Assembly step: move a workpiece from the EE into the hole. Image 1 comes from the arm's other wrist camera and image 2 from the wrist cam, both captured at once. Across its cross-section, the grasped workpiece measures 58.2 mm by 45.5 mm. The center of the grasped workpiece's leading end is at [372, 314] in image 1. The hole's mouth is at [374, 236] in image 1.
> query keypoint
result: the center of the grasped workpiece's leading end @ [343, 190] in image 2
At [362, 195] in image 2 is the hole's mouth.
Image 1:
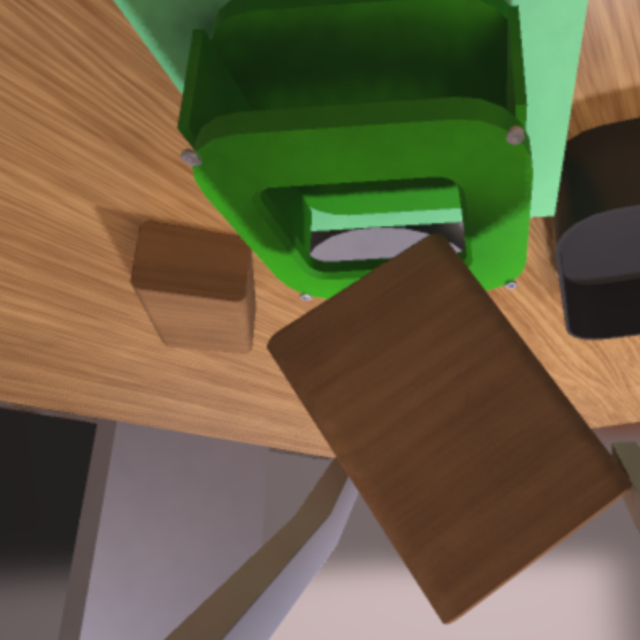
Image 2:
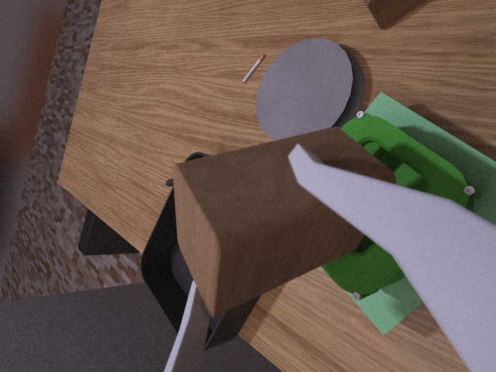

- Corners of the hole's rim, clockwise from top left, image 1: [251, 193], [456, 180], [468, 268], [313, 278]
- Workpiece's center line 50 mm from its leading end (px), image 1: [462, 443]
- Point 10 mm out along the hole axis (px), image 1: [374, 263]
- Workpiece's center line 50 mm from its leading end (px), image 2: [265, 218]
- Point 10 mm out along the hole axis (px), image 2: [356, 194]
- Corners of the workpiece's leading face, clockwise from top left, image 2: [333, 123], [399, 177], [353, 252], [306, 199]
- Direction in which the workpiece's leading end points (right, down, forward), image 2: [0.87, -0.26, 0.42]
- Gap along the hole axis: 28 mm
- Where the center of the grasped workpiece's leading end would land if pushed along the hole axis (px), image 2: [362, 195]
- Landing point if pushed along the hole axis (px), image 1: [374, 236]
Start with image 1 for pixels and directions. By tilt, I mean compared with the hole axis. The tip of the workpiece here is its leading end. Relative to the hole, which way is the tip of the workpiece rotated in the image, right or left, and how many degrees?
Left, 32 degrees
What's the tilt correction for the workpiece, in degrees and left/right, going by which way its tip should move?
32° right
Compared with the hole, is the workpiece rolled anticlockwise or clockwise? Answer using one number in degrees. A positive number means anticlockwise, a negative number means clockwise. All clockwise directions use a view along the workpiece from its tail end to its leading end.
0
